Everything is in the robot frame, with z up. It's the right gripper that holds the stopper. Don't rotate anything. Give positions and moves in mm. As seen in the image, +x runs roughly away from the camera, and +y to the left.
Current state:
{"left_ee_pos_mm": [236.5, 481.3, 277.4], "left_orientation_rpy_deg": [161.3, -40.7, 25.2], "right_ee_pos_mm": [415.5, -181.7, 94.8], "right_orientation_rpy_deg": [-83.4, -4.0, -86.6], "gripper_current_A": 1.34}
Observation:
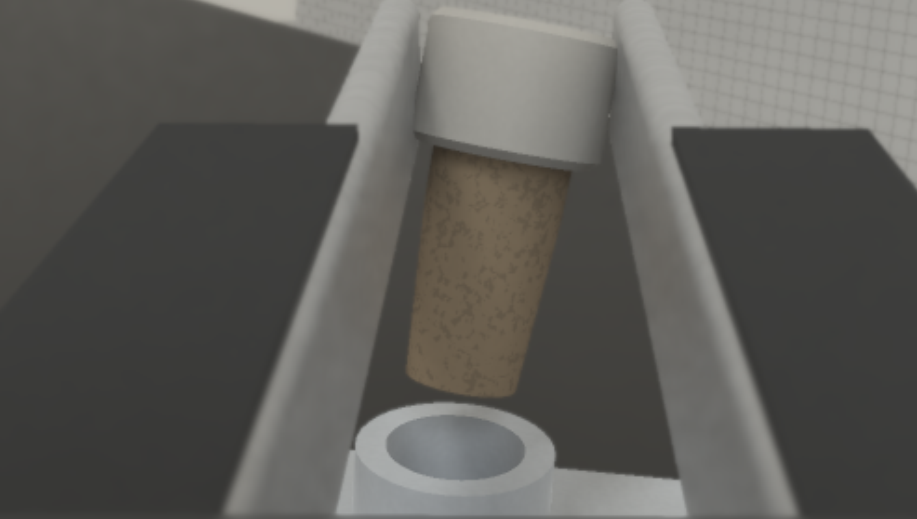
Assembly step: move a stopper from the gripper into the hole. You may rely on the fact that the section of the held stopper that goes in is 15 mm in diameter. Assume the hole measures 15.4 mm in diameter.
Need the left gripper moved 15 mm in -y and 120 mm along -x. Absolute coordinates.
[116.5, 466.3, 277.4]
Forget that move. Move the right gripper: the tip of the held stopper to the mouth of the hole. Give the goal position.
[416.5, -181.6, 86.7]
